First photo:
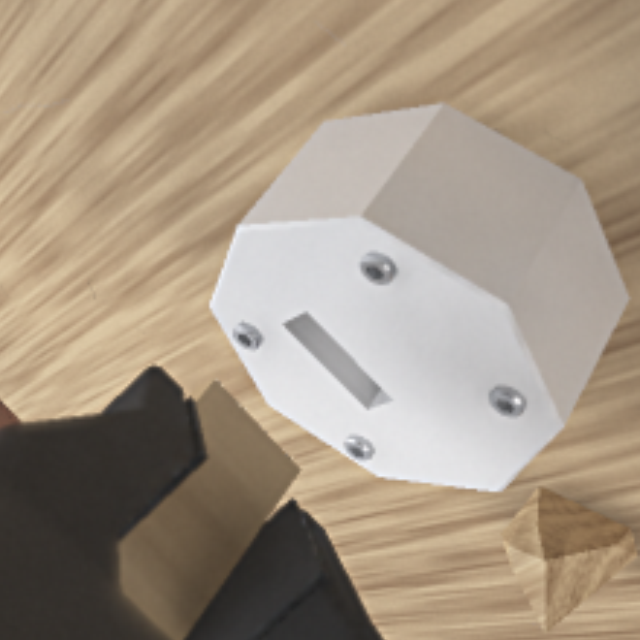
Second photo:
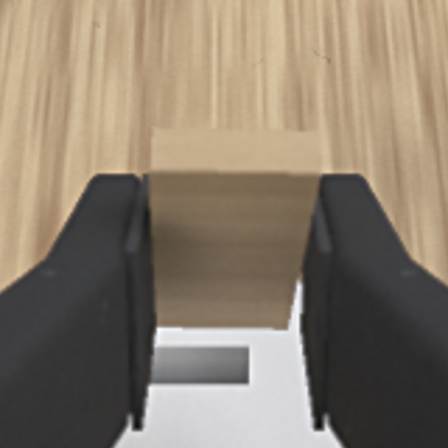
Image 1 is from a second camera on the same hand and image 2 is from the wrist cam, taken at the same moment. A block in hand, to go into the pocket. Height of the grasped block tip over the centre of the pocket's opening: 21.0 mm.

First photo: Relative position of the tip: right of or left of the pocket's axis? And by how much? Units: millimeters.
Left, 5.4 mm

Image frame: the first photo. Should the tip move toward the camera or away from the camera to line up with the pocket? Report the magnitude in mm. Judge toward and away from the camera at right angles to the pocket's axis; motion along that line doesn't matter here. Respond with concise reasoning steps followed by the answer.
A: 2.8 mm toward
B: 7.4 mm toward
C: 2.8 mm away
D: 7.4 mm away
The first photo: tip at (248, 427), pocket at (337, 361)
The second photo: tip at (222, 311), pocket at (186, 365)
Let g be the gap along the axis, d the offset away from the first photo's camera, and s the offset to the right in the first photo
s ≈ -5.4 mm
In the first photo it looks 15.7 mm out along the axis: 0.82 g + 0.57 d + 0.01 s = 15.7
In the second photo it looks 7.4 mm out along the axis: 0.41 g + 0.89 d - 0.22 s = 7.4
Solving: g = 21.1 mm, d = -2.8 mm
Answer: C
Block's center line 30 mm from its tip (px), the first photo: (136, 575)
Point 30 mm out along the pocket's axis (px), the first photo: (243, 499)
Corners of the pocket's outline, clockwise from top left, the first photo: (281, 323), (306, 311), (394, 400), (367, 410)
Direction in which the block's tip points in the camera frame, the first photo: [0.57, -0.60, 0.56]
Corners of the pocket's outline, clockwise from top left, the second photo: (124, 345), (248, 345), (249, 385), (122, 385)
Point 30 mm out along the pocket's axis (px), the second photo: (179, 277)
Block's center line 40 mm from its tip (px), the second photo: (233, 167)
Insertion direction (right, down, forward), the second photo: [0.00, 0.51, 0.86]
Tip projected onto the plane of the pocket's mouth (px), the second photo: (222, 369)
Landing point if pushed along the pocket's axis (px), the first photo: (314, 334)
